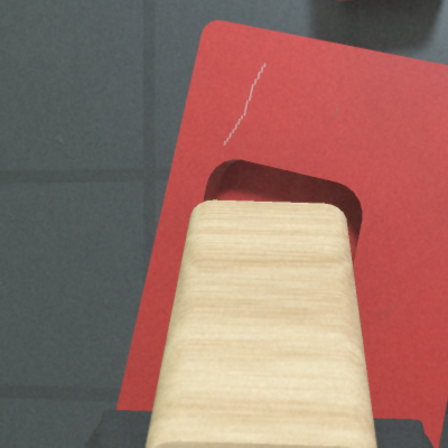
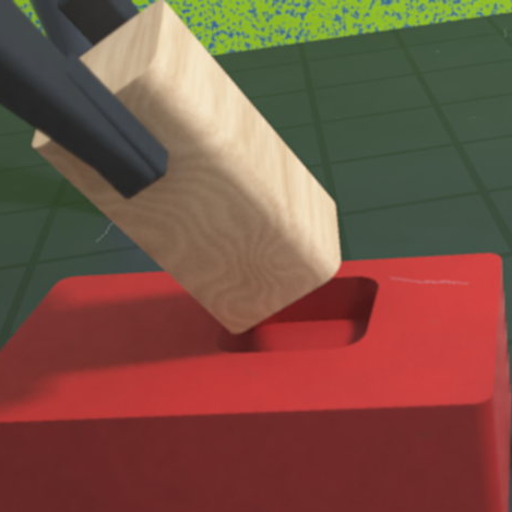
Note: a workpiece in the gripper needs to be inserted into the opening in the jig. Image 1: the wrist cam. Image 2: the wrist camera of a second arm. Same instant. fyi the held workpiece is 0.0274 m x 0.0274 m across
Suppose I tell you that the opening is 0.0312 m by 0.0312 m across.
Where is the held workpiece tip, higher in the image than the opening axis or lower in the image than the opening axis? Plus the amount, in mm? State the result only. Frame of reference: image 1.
Lower, 1.4 mm
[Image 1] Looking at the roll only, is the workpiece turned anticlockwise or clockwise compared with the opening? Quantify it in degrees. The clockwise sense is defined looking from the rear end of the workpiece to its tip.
Anticlockwise, 8°
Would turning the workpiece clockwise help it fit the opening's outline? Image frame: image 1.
Yes.
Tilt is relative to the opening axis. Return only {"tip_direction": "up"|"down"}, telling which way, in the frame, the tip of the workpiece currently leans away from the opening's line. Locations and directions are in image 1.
{"tip_direction": "up"}
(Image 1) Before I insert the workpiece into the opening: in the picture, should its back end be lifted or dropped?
Lifted
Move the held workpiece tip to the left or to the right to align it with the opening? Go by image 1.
Left
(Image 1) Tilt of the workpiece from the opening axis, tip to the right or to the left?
Left
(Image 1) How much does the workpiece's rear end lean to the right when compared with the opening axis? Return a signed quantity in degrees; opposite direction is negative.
+9
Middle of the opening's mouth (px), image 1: [272, 251]
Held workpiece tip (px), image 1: [267, 268]
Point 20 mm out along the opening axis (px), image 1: [249, 267]
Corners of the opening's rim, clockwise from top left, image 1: [213, 153], [368, 189], [334, 356], [178, 311]
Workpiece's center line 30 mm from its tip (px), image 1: [263, 399]
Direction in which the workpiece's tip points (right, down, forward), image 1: [0.01, -0.33, 0.95]
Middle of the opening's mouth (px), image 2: [299, 312]
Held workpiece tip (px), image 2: [282, 265]
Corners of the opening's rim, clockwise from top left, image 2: [245, 282], [382, 274], [362, 347], [208, 354]
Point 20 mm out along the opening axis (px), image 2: [282, 224]
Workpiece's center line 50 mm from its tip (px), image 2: [100, 72]
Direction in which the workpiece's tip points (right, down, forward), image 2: [0.52, 0.56, 0.65]
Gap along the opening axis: 11.9 mm
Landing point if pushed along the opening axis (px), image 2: [293, 316]
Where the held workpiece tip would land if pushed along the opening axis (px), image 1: [279, 258]
